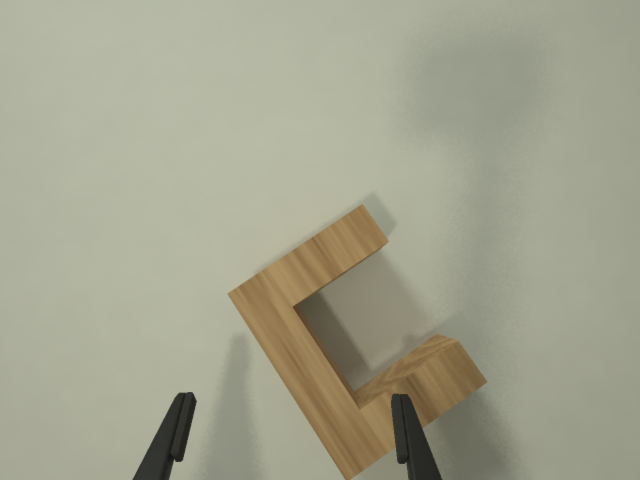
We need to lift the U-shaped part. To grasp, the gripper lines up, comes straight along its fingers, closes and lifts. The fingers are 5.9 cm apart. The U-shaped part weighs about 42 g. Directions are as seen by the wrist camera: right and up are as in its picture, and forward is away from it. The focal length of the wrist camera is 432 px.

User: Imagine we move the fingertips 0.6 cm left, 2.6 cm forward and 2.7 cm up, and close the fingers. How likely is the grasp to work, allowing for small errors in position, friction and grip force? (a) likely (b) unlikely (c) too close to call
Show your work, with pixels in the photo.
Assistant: Open fingertips: [199, 294] and [363, 295]
Their height above the table: 2.0 cm
Way in: clear.
The fingers overlap it by 1.7 cm from their tips.
Width at the pads: 2.9 cm
Once gripped, the pads press on it about 25° from head-on.
Weight: about 42 g
Center of mass: [340, 341]
The pads can hold that.
Answer: a
